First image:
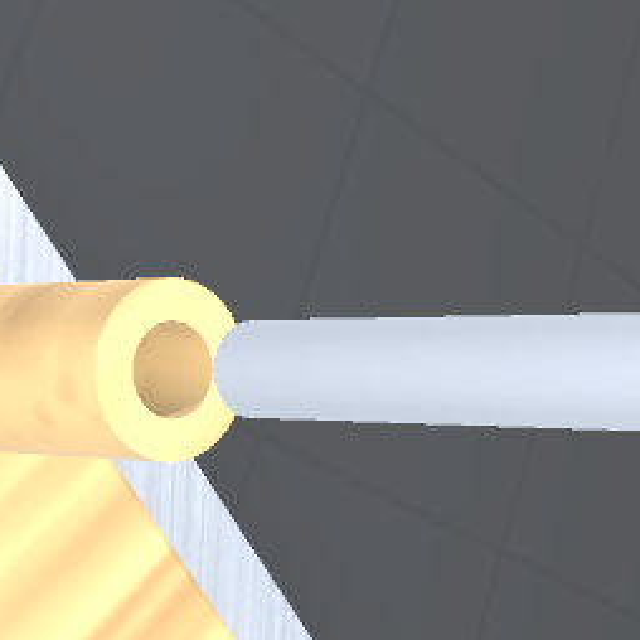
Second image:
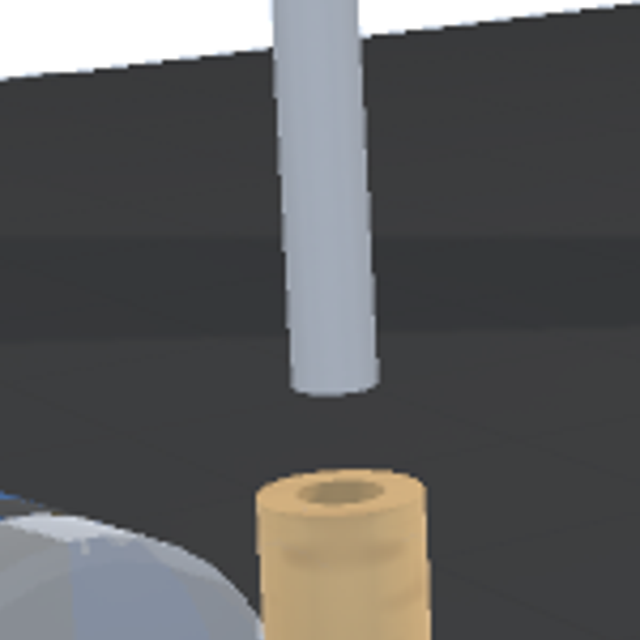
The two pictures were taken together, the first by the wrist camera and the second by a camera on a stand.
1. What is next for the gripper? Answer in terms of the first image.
It's lined up and straight, so slide it straight in.
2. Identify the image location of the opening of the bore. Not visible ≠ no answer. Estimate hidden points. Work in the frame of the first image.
(173, 369)
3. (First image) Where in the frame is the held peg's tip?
(252, 369)
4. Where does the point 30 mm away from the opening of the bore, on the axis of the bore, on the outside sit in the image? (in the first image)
(500, 372)
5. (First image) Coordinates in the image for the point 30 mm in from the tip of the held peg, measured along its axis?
(610, 371)
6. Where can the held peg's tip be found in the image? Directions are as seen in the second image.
(335, 384)
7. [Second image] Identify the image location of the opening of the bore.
(340, 492)
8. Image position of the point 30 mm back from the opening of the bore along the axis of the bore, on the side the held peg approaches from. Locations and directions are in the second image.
(321, 95)
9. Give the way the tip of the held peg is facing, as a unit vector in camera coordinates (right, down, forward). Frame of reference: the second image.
[0.04, 0.98, 0.17]
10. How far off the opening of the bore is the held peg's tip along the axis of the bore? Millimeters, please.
8.3 mm
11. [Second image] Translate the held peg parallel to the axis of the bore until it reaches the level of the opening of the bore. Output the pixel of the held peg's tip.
(340, 492)
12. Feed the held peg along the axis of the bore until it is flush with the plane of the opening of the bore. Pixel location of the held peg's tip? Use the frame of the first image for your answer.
(172, 368)
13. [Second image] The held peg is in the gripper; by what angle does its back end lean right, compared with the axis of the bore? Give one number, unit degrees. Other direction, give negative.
0
